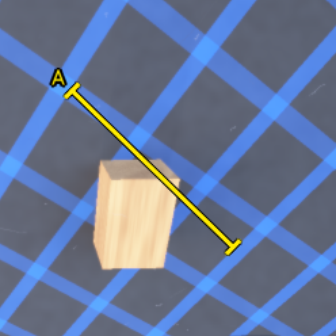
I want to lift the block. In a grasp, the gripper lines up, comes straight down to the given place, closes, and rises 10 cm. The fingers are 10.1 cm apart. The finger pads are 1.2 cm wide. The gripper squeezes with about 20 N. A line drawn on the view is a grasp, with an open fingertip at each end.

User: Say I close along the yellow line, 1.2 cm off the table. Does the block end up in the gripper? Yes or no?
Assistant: No
